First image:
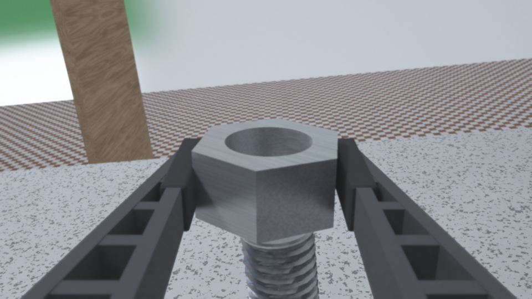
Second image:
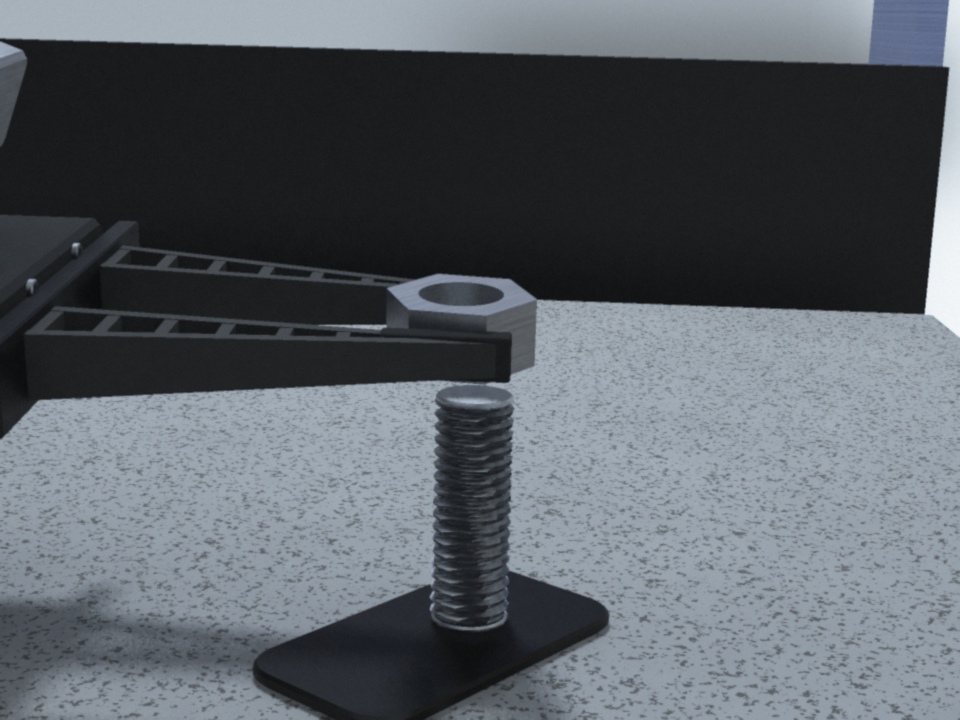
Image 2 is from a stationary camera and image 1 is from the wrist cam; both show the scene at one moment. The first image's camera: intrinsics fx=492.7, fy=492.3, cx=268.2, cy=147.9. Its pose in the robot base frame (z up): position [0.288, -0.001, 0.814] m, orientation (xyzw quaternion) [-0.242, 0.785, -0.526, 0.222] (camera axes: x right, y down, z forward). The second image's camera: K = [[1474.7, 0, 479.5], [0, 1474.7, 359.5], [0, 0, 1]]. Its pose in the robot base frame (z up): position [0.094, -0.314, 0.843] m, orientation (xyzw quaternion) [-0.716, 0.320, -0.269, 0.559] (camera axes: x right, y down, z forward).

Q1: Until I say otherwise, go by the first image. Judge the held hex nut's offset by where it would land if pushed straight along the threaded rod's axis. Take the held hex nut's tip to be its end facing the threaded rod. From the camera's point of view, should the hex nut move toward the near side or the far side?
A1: Toward the far side.
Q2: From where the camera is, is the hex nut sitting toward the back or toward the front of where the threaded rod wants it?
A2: front
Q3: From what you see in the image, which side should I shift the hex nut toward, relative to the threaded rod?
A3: The right
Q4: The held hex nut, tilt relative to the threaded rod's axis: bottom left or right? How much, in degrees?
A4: left, 5.4 degrees
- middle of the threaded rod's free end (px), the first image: [276, 225]
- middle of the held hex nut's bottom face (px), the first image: [268, 205]
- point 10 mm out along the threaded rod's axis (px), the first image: [273, 190]
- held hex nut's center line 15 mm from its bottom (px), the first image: [268, 148]
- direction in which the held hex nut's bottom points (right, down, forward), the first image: [0.00, 0.94, 0.35]
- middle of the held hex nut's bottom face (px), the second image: [459, 360]
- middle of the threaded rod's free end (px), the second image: [475, 394]
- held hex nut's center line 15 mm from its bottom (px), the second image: [461, 301]
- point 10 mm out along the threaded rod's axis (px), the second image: [476, 354]
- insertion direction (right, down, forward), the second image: [-0.03, 0.97, 0.23]
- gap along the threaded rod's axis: 8 mm
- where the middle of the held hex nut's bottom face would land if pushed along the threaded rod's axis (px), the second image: [459, 392]
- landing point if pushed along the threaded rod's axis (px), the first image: [271, 233]
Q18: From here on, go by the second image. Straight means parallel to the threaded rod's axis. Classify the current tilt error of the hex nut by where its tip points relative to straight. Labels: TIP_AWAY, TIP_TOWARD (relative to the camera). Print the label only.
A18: TIP_AWAY
